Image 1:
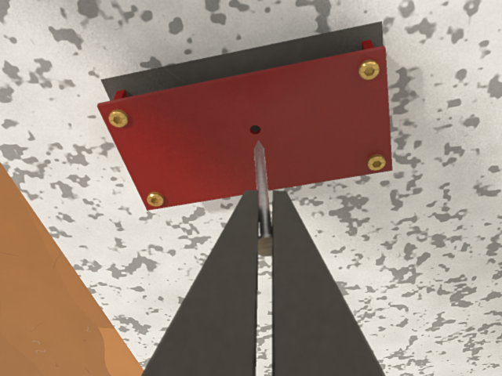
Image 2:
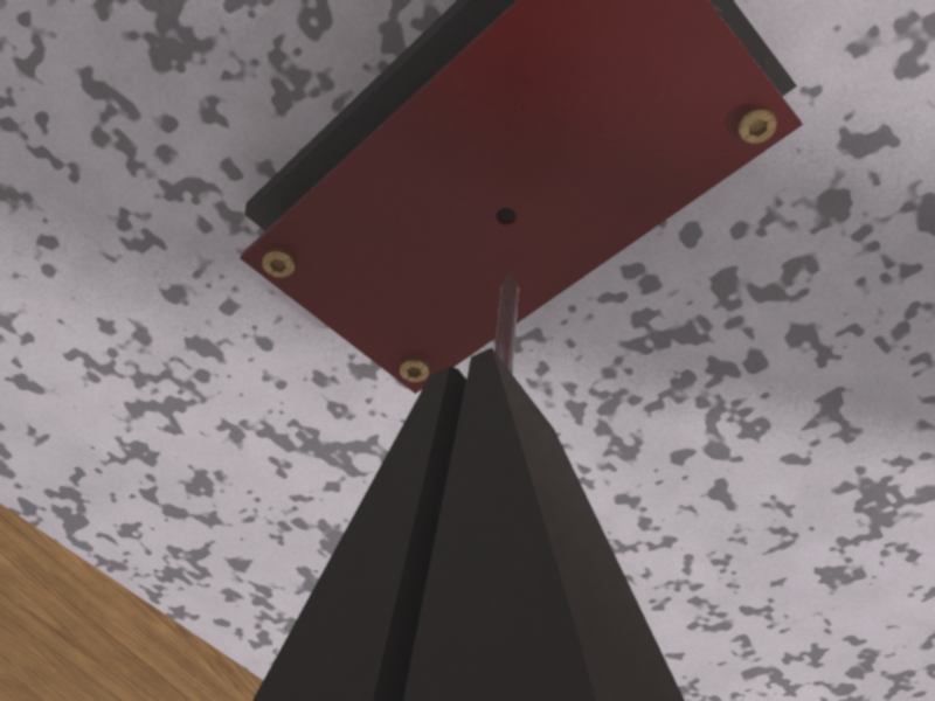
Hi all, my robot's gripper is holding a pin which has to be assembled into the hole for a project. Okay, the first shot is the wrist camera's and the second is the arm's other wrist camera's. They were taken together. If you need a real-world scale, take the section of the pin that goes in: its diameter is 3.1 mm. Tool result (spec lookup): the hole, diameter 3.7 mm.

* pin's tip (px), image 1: [258, 141]
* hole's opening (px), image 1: [255, 129]
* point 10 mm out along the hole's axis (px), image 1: [255, 147]
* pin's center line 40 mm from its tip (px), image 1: [265, 232]
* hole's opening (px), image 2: [506, 216]
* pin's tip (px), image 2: [511, 272]
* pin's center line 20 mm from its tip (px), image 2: [504, 348]
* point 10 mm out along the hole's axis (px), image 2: [505, 247]
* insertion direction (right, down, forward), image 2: [0.05, -0.64, 0.76]
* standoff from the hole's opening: 12 mm
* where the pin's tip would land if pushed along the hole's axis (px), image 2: [511, 234]
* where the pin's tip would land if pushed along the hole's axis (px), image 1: [258, 120]
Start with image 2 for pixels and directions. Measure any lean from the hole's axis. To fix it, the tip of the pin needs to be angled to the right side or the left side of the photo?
It needs to be angled to the left side.
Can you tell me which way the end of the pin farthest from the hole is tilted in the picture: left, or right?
Left
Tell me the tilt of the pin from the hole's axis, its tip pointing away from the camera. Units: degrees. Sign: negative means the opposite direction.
-1.3
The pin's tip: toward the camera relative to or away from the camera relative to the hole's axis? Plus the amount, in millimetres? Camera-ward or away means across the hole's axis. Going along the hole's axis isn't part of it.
away, 4 mm
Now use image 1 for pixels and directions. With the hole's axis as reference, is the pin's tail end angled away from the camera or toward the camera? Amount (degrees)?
away, 0.1°
